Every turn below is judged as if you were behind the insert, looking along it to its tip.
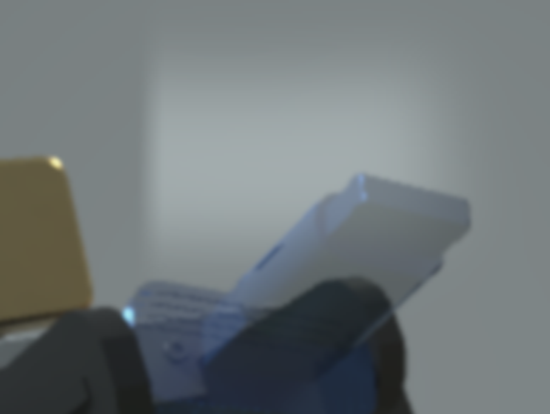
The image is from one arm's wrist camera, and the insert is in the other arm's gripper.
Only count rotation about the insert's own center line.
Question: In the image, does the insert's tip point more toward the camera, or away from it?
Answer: Toward
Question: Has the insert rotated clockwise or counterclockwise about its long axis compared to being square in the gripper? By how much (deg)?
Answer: 17.3° counterclockwise
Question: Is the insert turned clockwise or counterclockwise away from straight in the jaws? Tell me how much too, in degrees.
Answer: 17.3° counterclockwise
